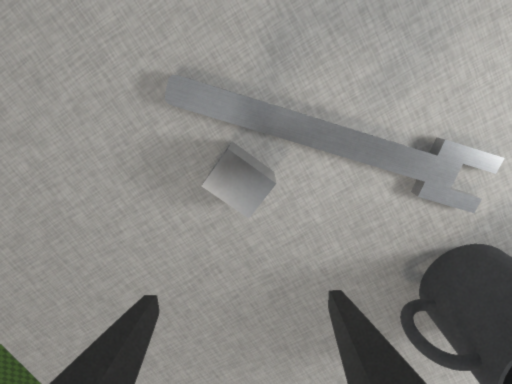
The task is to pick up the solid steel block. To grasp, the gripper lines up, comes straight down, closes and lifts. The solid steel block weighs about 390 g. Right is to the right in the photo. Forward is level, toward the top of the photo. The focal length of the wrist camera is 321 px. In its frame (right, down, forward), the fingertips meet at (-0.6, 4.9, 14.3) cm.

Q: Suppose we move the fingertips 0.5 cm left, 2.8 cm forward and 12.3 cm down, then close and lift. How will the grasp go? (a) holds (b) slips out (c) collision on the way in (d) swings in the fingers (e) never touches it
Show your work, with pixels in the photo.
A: Open fingertips: (194, 173) and (291, 170)
Their height above the table: 1.3 cm
Way in: clear.
The fingers overlap it by 2.1 cm from their tips.
Width at the pads: 5.4 cm
Once gripped, the pads press on it head-on.
Weight: about 390 g
Center of mass: (240, 178), 0.4 cm horizontally from the middle of where it's gripped
The pads can hold that.
Answer: a
